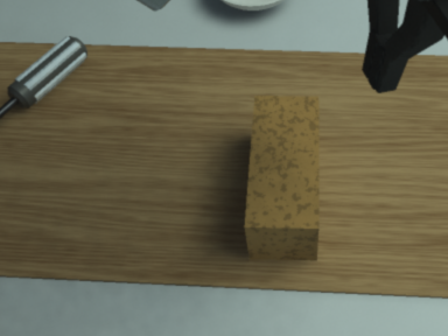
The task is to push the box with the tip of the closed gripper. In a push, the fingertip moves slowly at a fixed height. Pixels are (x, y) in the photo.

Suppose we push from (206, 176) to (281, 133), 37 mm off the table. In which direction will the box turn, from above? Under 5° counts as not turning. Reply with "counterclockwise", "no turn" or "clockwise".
clockwise
